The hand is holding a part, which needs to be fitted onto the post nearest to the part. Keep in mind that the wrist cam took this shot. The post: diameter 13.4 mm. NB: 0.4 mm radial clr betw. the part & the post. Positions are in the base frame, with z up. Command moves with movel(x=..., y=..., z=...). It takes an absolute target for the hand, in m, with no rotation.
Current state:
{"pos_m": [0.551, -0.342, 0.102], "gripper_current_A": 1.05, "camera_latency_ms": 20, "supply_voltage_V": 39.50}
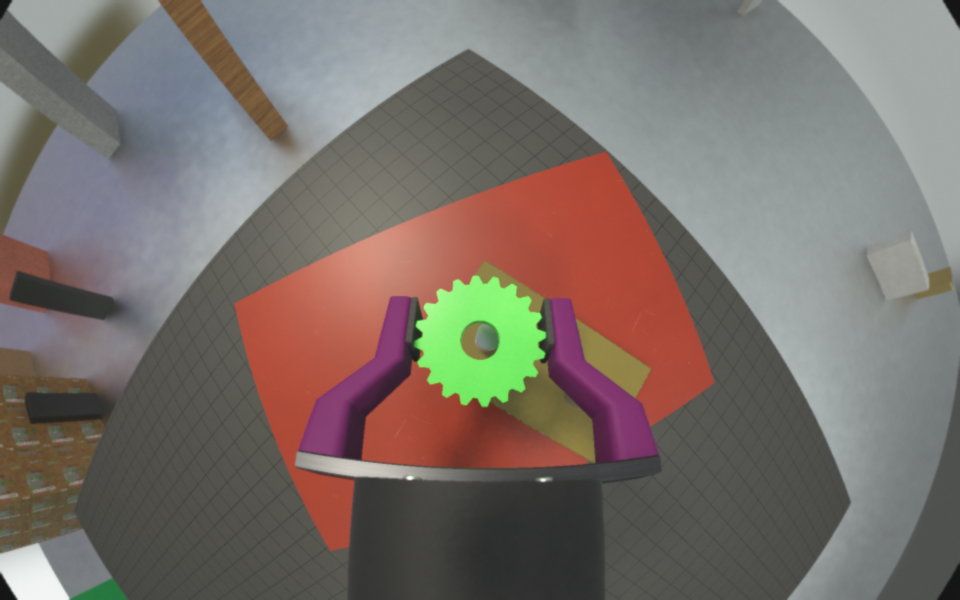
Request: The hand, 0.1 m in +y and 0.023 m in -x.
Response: movel(x=0.528, y=-0.242, z=0.102)
